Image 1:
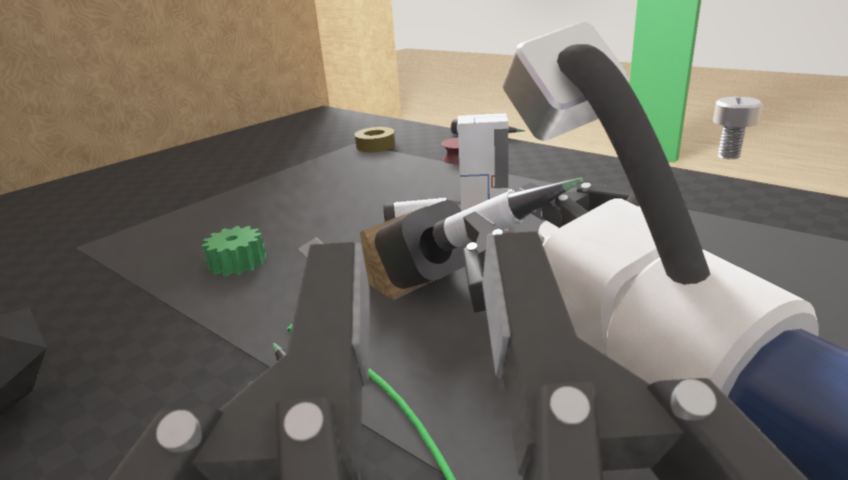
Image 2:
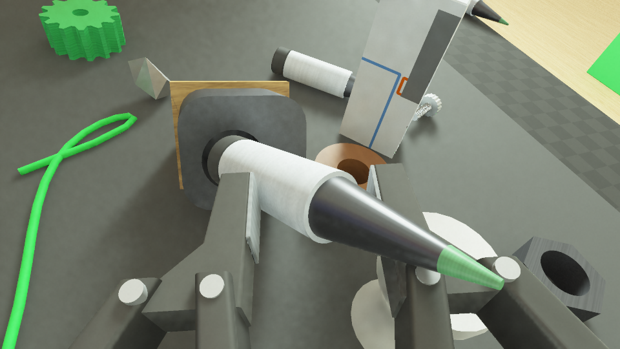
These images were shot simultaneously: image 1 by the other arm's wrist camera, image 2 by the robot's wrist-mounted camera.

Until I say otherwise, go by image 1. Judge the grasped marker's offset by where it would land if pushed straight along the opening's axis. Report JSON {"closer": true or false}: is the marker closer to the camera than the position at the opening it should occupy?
{"closer": true}
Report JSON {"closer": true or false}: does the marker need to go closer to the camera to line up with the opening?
{"closer": false}
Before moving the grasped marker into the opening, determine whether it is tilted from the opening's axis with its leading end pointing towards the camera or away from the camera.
Towards
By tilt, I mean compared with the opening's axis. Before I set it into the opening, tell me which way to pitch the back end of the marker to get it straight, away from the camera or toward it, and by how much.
Toward the camera by 21°
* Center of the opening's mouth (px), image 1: (436, 245)
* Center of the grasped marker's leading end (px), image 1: (441, 237)
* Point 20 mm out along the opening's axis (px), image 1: (454, 238)
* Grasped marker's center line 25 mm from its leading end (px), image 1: (476, 222)
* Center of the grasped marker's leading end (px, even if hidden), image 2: (230, 160)
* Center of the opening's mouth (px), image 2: (234, 160)
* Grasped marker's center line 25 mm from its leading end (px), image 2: (271, 179)
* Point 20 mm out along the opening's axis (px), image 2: (241, 176)
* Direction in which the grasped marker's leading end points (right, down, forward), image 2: [-0.63, -0.24, 0.73]
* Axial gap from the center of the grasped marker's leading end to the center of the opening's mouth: 12 mm
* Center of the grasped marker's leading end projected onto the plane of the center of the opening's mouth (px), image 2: (227, 152)
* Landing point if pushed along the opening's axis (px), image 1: (431, 241)
